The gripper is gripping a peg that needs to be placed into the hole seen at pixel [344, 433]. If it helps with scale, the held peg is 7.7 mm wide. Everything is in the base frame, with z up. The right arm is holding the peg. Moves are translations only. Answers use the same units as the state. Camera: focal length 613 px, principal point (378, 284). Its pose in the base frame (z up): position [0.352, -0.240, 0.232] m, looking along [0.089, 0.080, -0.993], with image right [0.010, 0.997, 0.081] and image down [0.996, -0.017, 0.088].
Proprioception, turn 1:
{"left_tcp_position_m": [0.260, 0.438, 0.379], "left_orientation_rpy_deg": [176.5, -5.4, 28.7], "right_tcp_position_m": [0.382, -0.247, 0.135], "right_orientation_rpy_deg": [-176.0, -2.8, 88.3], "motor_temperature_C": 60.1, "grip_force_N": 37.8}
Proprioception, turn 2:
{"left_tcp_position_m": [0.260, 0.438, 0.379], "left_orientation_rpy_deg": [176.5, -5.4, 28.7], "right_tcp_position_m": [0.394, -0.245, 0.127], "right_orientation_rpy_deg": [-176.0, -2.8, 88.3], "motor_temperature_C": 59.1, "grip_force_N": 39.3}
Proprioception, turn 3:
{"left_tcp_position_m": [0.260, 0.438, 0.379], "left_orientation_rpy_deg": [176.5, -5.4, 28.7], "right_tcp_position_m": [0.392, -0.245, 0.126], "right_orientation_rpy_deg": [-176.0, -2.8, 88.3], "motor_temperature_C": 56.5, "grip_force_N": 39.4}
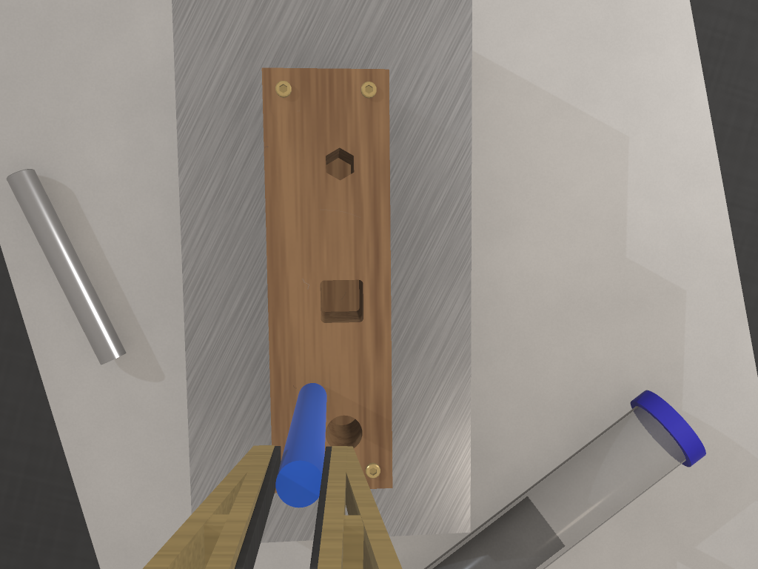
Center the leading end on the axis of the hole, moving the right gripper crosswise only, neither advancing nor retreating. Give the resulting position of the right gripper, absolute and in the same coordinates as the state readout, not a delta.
[0.403, -0.237, 0.126]
